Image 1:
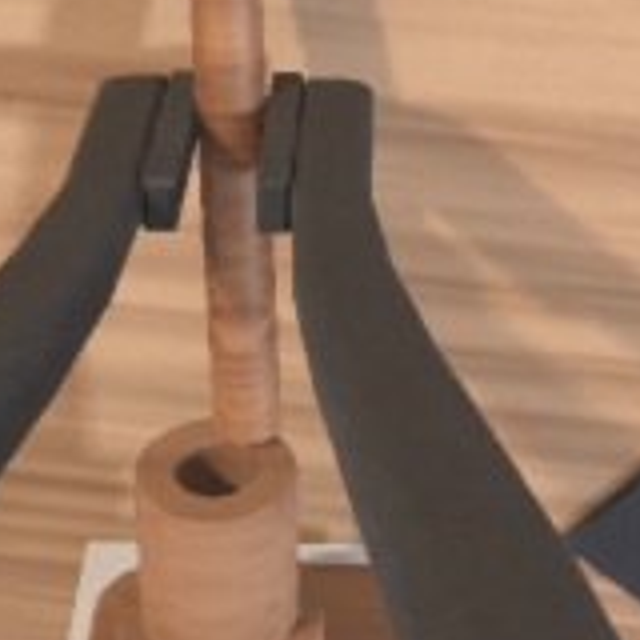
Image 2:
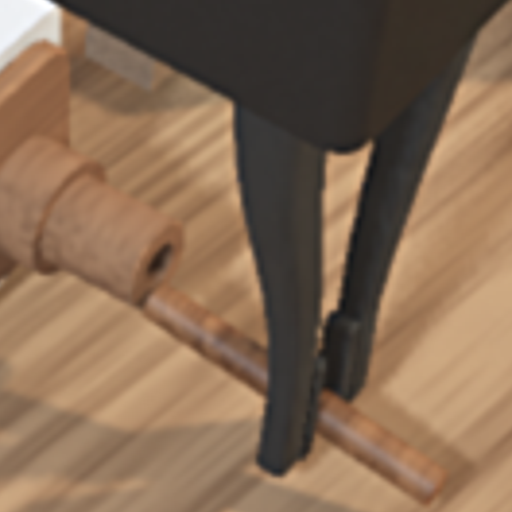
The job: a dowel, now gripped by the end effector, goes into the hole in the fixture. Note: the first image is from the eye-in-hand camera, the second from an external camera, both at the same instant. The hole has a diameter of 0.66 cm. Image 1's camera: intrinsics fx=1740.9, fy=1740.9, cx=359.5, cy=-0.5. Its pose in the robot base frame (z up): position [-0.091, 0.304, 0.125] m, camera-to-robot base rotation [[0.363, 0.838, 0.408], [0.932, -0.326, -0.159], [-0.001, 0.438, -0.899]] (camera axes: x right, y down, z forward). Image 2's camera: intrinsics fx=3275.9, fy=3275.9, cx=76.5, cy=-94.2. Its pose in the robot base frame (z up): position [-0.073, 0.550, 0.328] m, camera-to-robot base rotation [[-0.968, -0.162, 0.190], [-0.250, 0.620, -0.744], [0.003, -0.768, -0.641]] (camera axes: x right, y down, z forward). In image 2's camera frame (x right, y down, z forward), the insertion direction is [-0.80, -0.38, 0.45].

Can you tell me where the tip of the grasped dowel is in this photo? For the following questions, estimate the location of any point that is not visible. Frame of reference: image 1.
[248, 430]
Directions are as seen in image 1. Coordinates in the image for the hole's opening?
[215, 467]
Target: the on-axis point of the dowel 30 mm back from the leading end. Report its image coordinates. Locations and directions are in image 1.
[229, 62]
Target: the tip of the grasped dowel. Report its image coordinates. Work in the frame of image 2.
[152, 297]
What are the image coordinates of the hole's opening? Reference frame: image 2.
[158, 265]
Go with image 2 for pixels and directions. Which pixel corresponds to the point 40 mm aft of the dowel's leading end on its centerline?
[410, 470]
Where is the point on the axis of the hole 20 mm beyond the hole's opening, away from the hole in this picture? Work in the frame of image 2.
[287, 333]
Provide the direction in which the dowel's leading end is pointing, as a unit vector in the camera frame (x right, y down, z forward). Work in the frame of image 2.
[-0.81, -0.52, 0.28]
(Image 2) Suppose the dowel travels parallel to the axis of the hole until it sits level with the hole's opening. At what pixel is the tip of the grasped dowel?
[148, 295]
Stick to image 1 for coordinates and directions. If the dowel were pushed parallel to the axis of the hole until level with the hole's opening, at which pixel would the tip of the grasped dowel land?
[248, 437]
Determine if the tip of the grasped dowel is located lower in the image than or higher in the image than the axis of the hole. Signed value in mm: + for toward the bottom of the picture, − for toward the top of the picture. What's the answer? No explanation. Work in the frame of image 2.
+4.0
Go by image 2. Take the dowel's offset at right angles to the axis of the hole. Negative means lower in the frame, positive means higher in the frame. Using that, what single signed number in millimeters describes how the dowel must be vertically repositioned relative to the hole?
+4.0 mm
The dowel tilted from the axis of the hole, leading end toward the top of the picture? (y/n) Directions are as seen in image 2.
Yes
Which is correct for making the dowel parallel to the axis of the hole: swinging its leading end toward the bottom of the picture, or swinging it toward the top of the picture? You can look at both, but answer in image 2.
Down
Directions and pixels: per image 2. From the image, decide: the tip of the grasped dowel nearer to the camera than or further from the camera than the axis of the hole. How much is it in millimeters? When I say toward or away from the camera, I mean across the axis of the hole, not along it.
Further, 1.4 mm
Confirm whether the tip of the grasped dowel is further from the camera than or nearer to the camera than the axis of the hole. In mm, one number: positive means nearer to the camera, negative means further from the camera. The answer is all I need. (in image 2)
-1.4
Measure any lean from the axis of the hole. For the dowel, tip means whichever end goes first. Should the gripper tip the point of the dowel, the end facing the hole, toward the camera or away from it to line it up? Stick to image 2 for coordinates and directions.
Away from it
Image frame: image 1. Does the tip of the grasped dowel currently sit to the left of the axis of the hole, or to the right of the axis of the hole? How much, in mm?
Right, 2.6 mm
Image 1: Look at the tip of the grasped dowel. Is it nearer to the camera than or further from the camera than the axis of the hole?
Further
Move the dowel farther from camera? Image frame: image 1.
No
